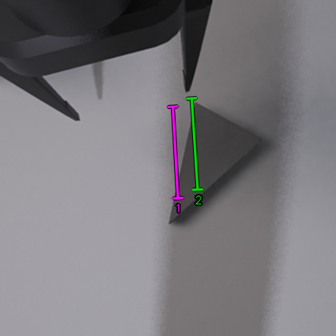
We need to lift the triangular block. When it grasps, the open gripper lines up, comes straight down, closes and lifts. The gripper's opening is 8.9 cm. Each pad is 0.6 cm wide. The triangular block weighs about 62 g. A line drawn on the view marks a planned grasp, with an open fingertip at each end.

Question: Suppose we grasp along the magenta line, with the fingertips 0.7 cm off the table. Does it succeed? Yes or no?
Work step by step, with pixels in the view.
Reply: Open fingertips: (172, 106) and (177, 198)
Way in: a finger hits the triangular block at (174, 197).
Answer: No
